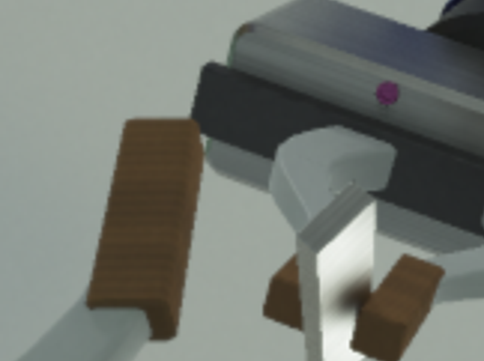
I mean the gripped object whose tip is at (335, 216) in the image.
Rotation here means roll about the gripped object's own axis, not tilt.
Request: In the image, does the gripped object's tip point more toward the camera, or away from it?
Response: Toward
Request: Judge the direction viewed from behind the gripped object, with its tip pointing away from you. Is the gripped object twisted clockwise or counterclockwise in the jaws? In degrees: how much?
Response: Counterclockwise, 21°
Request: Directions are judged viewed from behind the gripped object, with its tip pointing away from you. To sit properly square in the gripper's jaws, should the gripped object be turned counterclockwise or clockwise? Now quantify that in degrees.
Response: Clockwise, 21°
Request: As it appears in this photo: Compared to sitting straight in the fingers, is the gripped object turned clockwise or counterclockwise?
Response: Clockwise
